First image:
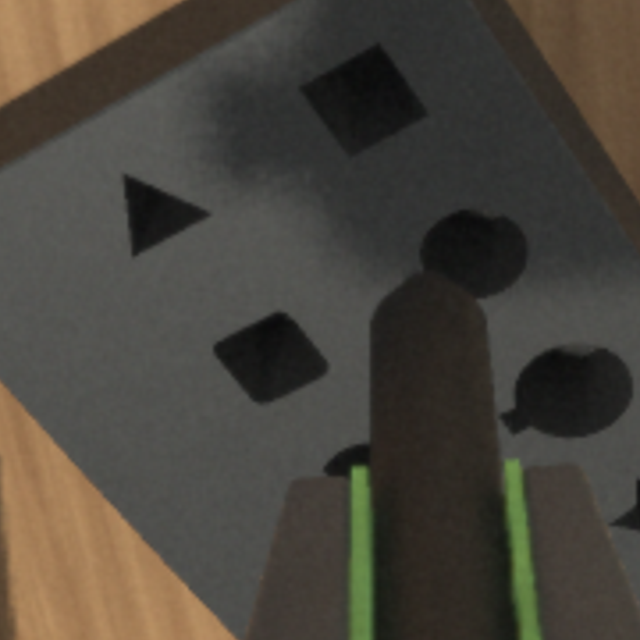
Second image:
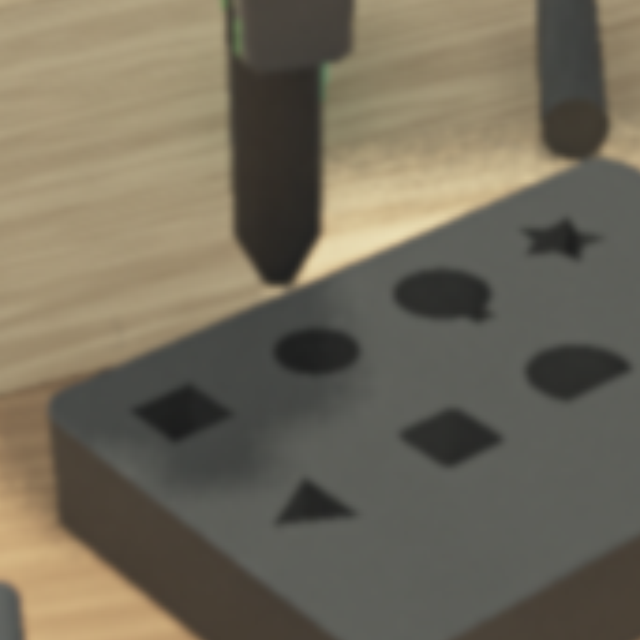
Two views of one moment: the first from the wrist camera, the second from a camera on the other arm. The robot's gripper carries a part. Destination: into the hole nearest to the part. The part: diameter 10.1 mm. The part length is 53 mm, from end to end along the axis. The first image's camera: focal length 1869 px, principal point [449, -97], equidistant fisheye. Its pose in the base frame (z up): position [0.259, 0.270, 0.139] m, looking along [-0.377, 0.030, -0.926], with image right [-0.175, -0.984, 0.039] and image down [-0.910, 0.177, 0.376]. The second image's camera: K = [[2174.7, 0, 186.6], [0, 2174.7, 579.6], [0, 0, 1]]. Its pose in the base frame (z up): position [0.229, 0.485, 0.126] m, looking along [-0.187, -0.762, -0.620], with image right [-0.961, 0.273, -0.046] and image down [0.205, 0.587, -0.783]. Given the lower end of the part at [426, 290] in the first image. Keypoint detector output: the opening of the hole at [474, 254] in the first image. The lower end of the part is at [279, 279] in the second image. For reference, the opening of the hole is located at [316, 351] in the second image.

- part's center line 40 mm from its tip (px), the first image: [442, 601]
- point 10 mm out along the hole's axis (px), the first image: [479, 313]
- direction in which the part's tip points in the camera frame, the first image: [-0.04, -0.38, 0.93]
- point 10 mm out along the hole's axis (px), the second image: [315, 276]
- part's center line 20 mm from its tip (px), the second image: [275, 115]
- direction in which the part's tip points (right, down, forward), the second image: [0.05, 0.78, 0.62]
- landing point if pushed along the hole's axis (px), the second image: [281, 377]
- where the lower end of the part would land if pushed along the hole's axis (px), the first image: [422, 213]

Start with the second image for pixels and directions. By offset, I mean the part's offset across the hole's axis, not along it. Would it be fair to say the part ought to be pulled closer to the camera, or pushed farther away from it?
pushed

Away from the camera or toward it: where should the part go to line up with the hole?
Away from it
